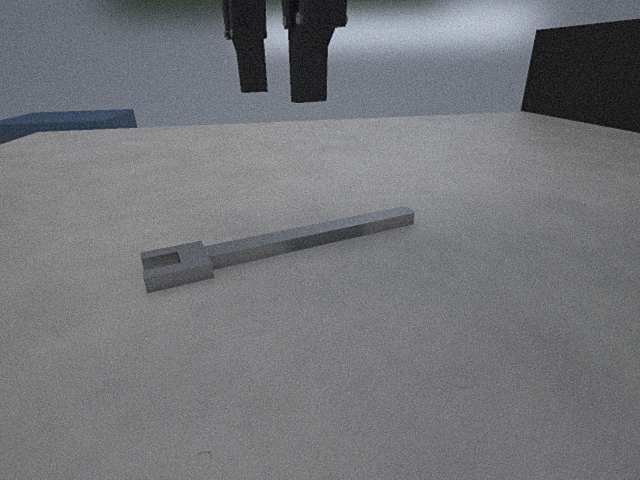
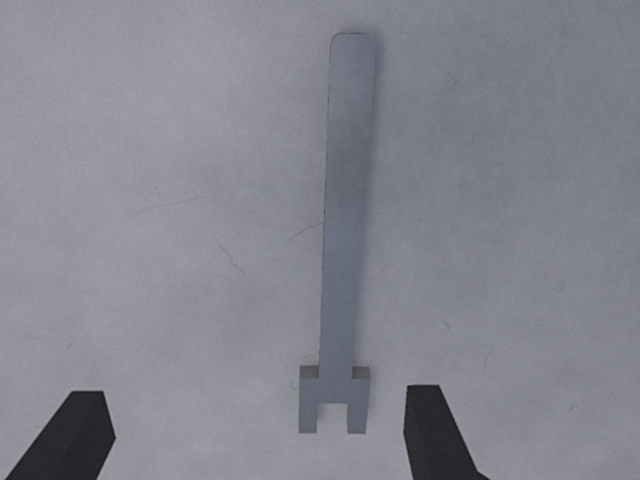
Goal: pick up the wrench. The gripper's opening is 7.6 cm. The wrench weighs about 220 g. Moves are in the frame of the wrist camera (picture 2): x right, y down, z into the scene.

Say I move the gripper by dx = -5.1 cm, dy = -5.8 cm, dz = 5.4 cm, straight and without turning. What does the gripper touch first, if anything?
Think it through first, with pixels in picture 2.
Path of the gripper's tip: (257, 413) to (140, 205)
Height above the table: 8.9 cm to 1.5 cm
Nothing is in the way.
Answer: Nothing
